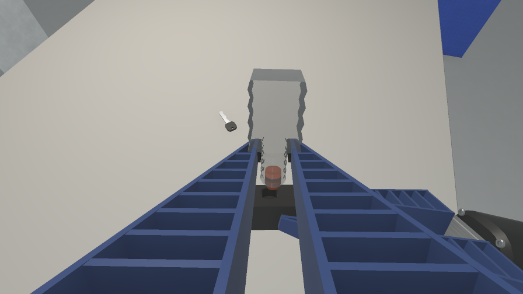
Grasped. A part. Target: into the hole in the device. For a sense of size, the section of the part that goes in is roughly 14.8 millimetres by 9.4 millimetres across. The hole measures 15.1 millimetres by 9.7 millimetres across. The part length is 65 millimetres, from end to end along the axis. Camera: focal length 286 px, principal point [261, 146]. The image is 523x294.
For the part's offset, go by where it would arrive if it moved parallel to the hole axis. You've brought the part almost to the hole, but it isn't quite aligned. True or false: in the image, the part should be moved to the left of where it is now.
True
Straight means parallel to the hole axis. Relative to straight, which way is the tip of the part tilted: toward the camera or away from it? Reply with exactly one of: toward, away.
away
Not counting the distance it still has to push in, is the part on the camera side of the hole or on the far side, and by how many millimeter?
On the camera side, 5 mm.
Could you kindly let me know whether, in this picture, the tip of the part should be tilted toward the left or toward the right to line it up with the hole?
The tip should be tilted toward the right.
